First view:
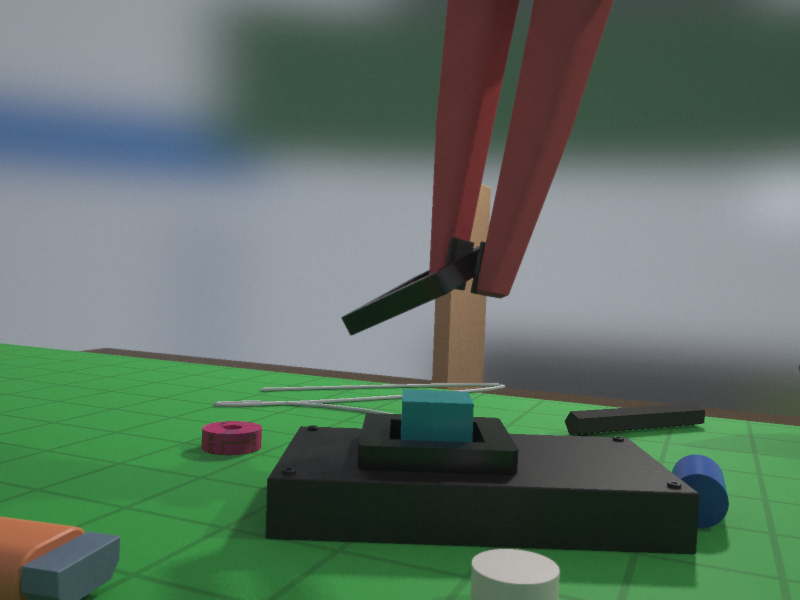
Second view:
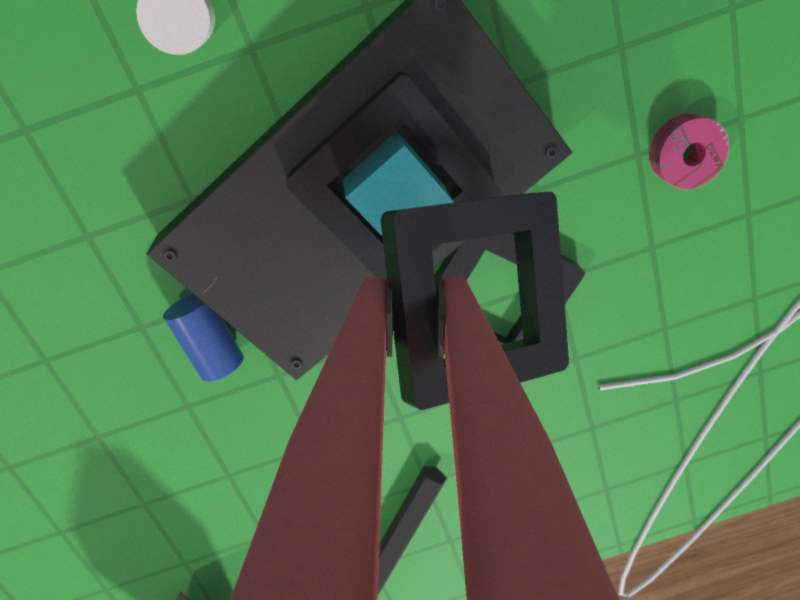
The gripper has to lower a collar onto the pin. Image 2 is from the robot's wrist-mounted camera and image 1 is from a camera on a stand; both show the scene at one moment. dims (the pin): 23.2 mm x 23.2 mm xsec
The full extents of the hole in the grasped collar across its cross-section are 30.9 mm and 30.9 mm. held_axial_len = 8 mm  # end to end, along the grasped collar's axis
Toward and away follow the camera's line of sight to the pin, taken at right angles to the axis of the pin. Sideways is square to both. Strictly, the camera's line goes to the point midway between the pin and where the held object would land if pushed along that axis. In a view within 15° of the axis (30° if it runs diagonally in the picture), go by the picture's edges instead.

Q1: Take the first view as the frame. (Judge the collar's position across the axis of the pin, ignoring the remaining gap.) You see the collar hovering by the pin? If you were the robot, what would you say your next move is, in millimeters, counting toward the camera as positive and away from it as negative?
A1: +22 mm

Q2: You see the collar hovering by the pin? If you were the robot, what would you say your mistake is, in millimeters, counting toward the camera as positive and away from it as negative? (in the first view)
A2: -22 mm

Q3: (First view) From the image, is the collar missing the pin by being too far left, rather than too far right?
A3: Yes

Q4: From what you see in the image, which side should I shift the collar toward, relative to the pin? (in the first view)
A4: The right

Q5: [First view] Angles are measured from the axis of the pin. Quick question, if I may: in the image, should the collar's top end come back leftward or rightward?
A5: It should come back 29° rightward.

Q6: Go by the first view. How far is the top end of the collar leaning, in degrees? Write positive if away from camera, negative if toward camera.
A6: -2°

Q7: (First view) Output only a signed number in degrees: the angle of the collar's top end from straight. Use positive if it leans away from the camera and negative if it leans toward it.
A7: -2

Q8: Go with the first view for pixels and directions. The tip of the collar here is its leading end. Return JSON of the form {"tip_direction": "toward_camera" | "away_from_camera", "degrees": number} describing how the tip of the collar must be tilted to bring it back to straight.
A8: {"tip_direction": "toward_camera", "degrees": 2}
